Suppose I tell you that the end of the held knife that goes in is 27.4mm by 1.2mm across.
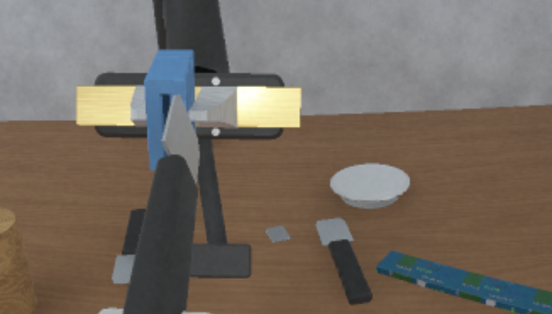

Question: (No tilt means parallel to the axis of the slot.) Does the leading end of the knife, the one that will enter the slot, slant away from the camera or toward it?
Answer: toward

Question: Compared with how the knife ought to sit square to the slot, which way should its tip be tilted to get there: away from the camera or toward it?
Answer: Away from the camera

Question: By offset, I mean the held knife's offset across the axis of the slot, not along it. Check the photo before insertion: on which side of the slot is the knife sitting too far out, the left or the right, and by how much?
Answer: The right, 7 mm

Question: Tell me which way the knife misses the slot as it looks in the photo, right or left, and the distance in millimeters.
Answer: Right, 7 millimeters

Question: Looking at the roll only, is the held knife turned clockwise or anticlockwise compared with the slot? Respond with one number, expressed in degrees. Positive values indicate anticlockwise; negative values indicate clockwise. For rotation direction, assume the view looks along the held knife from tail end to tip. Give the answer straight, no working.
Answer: +18

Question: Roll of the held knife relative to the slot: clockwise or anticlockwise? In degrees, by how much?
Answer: Anticlockwise, 18°

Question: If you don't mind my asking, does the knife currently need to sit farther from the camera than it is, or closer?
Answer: farther

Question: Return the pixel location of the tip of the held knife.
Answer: [188, 116]

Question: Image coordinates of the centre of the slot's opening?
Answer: [167, 127]

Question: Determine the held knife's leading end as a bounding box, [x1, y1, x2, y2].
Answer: [178, 94, 197, 138]

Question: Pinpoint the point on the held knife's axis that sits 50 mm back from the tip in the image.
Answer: [176, 186]

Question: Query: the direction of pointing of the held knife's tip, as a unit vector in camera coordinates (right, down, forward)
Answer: [-0.01, -0.38, 0.92]

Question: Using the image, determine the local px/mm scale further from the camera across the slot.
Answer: 2.1

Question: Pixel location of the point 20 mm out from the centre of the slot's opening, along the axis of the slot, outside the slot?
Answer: [161, 149]

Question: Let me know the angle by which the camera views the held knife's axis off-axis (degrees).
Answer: 27°

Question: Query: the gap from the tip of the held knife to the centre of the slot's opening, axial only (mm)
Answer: 10 mm

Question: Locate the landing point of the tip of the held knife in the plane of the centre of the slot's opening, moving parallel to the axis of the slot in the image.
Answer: [190, 107]
